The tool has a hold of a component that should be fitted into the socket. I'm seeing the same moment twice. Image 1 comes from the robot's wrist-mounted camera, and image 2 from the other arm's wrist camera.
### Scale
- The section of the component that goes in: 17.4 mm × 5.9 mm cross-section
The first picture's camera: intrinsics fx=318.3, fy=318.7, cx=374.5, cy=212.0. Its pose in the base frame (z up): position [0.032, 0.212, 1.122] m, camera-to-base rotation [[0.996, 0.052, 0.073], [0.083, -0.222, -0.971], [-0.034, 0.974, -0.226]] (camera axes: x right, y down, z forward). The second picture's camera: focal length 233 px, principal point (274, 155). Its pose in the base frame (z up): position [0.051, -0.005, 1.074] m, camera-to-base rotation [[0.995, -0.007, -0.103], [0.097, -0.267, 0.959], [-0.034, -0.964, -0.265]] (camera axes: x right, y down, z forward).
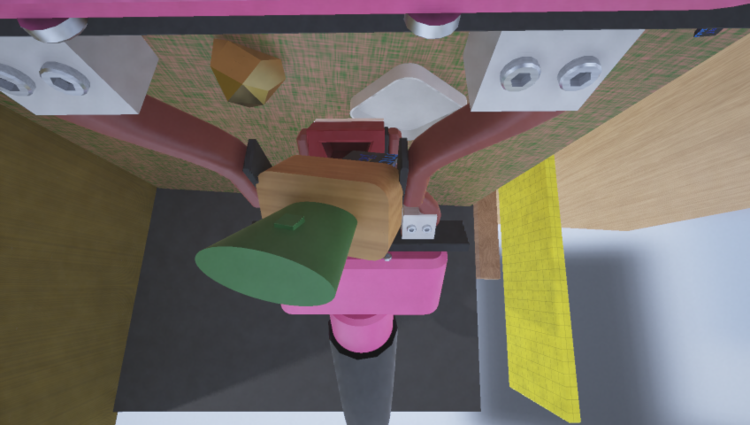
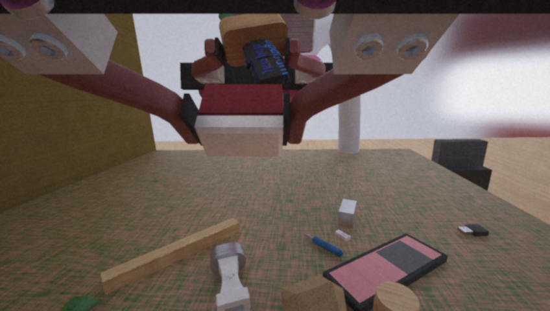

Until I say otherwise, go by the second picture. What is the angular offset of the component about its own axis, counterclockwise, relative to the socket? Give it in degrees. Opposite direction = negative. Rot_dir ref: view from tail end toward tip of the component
0
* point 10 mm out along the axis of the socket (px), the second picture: (247, 84)
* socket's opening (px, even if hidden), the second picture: (246, 100)
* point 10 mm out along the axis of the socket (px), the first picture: (343, 160)
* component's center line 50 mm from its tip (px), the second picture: (248, 27)
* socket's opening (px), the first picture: (346, 152)
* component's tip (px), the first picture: (376, 160)
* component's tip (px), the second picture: (274, 82)
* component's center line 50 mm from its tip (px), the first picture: (308, 228)
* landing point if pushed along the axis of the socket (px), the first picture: (376, 149)
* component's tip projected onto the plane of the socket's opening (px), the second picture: (274, 101)
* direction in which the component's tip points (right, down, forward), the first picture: [0.31, -0.44, 0.84]
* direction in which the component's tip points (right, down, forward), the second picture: [0.30, 0.79, -0.54]
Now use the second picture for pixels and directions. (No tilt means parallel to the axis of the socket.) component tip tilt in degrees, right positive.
17
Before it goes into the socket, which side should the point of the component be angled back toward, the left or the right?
It should be angled back toward the left.
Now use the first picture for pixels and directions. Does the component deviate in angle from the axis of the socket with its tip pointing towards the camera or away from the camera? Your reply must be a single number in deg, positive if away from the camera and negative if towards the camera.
-3
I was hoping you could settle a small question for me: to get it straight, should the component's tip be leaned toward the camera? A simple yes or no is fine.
No
